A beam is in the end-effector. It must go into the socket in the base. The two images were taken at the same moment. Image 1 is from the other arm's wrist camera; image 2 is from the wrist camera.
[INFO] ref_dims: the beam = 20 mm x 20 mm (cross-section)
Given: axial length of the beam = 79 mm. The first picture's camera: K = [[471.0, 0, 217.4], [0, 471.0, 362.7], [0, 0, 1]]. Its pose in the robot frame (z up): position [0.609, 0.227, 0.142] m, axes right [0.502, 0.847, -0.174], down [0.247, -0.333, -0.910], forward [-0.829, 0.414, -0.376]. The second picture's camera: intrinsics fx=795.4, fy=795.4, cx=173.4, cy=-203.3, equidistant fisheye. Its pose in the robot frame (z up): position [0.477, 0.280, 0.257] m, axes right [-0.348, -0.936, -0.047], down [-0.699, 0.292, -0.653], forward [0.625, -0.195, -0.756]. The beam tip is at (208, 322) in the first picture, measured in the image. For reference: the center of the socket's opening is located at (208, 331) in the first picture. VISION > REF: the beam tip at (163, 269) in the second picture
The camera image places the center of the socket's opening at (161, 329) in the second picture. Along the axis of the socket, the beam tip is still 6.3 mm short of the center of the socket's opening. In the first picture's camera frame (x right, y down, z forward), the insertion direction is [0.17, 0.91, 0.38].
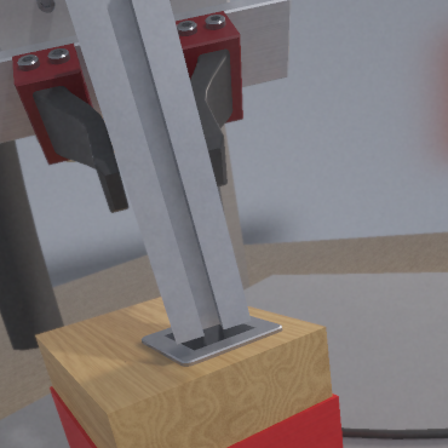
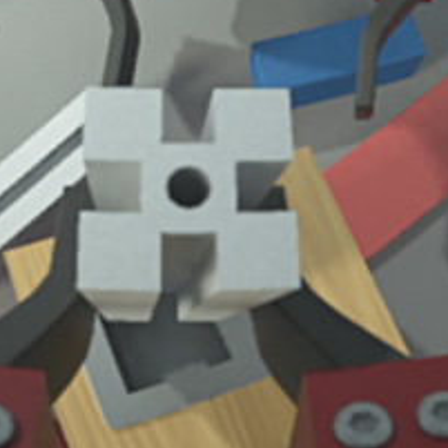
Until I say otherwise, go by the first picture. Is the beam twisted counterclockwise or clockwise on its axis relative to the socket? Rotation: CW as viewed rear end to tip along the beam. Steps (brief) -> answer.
Across its tip, its midline runs from (173, 333) to (242, 311)
Matched to the socket, that would run from (176, 336) to (237, 309)
So it's rolled about 20° clockwise
Answer: clockwise

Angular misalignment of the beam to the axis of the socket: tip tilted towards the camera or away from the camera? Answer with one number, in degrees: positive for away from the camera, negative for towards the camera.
0

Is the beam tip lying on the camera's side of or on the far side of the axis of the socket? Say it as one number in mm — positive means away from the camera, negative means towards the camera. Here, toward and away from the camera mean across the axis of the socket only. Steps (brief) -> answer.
Tip at (208, 322), socket at (208, 331)
Gap along the axis ≈ 6.3 mm
Pushed straight in, it lands at (212, 343)
Its miss has a component of 12.6 px towards the camera
Scale that way ≈ 1.11 px/mm
Offset = 12.6 / 1.11 = 11.4 mm
Answer: -11.4

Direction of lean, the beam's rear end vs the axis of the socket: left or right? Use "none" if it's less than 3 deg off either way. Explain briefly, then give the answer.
Tip at (208, 322)
50 mm back along its center line: (151, 127)
If it were straight, that would be at (169, 122)
The difference has a component of 19.1 px left
At about 4.25 px/mm, that's 19.1 / 4.25 = 4.5 mm
Its rear end leans asin(4.5 / 50) = 5° that way, so its tip points right
Answer: left

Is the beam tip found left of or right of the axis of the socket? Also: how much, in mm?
right, 0.4 mm

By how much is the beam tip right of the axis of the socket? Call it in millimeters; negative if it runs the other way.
0.4
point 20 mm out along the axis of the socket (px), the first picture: (195, 266)
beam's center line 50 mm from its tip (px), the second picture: (175, 231)
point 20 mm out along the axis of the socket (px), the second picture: (153, 324)
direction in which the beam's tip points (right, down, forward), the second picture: [-0.04, 0.64, 0.77]
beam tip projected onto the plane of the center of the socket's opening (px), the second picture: (165, 273)
